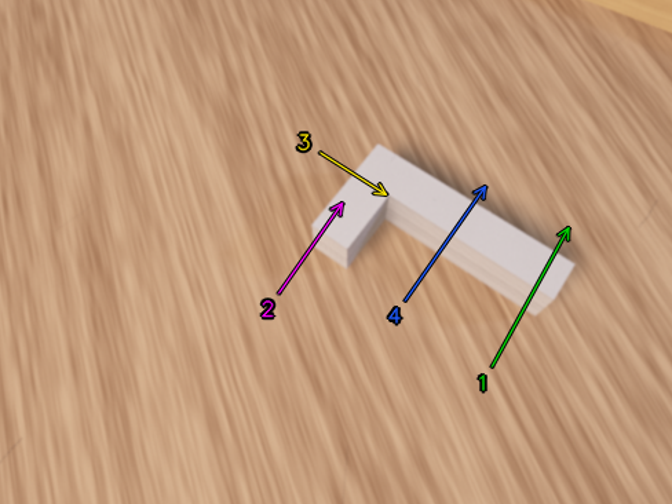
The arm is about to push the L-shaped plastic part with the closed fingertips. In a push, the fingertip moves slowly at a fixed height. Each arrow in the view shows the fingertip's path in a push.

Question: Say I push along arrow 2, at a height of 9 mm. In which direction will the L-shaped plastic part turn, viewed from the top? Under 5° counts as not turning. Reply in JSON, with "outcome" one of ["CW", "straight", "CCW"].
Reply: {"outcome": "CW"}
